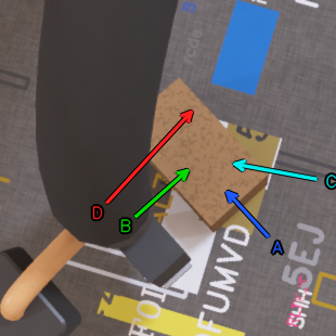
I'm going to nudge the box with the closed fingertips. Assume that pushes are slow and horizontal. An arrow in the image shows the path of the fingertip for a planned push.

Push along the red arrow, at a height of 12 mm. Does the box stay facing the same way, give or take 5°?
No
